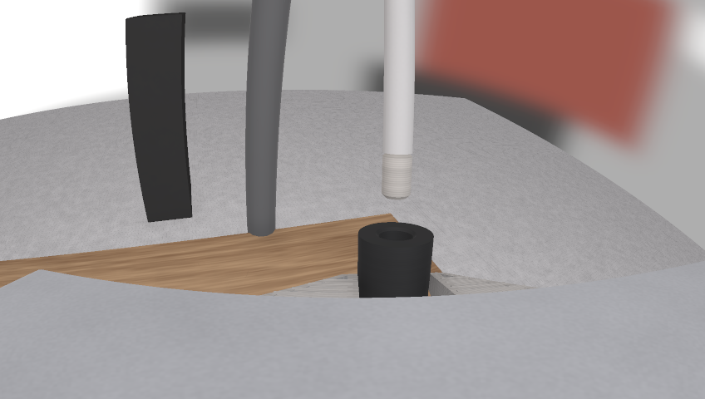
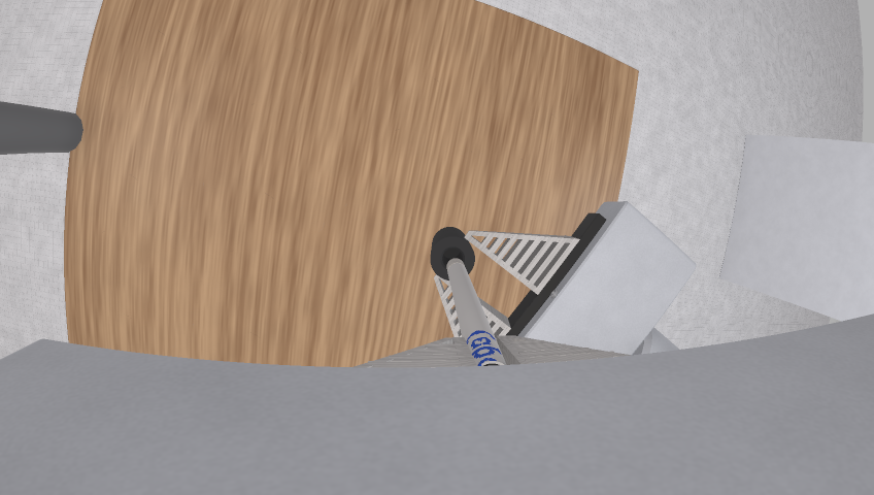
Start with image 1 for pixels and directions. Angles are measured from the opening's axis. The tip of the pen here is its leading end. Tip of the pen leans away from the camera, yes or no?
Yes

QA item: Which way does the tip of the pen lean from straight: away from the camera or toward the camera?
The tip leans 2° away from the camera.

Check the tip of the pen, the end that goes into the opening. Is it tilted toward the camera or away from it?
Away from it

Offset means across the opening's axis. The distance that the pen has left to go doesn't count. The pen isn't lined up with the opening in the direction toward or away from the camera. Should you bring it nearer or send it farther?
Farther

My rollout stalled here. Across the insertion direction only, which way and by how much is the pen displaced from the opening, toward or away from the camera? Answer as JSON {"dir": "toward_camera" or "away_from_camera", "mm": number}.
{"dir": "toward_camera", "mm": 1.8}

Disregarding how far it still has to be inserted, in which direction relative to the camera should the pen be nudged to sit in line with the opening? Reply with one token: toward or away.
away
